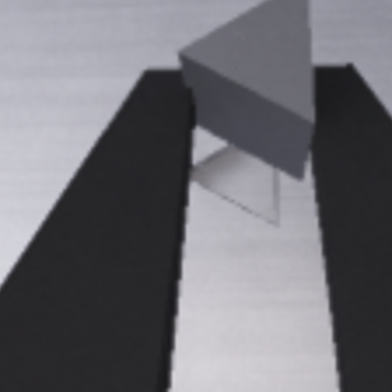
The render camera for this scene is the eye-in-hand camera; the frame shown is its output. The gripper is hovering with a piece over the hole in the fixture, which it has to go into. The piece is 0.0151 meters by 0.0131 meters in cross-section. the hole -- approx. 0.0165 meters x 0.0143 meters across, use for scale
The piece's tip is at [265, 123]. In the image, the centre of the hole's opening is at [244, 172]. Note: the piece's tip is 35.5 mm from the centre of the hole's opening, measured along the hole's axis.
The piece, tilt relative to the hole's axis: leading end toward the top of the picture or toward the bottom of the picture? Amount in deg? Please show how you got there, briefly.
Leading end at [265, 123]
20 mm back along its center line: [266, 74]
If it were straight, that would be at [266, 74]
The difference has a component of 0.3 px toward the bottom of the picture
At about 9.12 px/mm, that's 0.3 / 9.12 = 0.0 mm
Its top leans asin(0.0 / 20) = 0° that way
Answer: 0°
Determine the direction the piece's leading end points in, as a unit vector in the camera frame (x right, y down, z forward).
[0.10, 0.27, 0.96]
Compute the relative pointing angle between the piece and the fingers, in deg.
38°
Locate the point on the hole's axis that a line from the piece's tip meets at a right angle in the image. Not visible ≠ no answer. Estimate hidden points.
[241, 111]
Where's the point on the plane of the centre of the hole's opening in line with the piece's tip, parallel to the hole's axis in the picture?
[263, 181]
